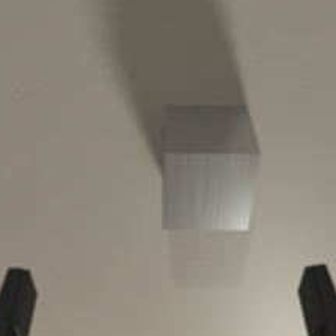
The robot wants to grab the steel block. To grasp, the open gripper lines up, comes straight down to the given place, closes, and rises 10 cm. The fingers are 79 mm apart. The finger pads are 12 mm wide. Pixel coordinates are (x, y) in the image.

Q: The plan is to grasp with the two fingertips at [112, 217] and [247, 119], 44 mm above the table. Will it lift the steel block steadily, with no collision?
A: No
